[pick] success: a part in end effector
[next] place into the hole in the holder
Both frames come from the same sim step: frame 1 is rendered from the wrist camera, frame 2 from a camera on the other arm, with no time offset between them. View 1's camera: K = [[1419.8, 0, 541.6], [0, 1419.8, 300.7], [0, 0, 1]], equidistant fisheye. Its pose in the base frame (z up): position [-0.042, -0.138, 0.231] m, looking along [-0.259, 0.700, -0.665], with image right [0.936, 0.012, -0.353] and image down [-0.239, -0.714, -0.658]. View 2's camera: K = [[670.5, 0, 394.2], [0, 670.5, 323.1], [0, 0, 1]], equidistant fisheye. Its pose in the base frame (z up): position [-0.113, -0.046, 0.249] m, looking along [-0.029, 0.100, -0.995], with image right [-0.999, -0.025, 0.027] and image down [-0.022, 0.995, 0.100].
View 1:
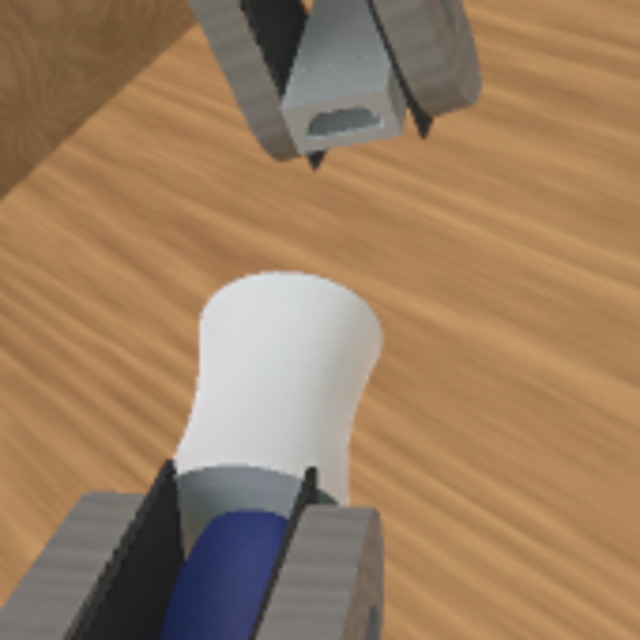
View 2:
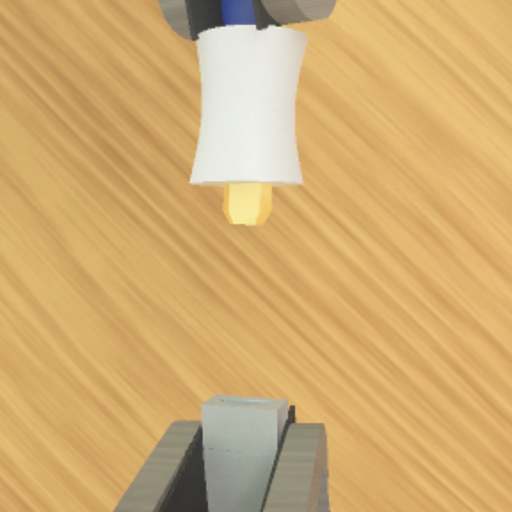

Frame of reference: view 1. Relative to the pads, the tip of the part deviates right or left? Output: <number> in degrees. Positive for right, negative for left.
0
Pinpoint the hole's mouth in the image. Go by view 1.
[341, 122]
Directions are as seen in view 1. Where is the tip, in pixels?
[300, 290]
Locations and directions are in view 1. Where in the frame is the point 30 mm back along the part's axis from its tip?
[241, 562]
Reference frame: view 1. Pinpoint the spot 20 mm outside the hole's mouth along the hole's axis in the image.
[311, 250]
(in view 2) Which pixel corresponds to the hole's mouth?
[244, 401]
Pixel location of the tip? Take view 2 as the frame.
[245, 224]
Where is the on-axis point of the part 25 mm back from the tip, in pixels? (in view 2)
[251, 50]
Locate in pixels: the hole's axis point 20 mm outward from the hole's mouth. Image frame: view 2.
[243, 263]
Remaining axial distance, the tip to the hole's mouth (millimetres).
25.6 mm
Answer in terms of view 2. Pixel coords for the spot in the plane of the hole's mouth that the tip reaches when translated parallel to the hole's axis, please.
[246, 402]
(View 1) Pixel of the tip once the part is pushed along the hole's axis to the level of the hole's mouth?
[339, 122]
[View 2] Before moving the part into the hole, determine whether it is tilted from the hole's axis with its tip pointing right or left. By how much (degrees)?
0 degrees
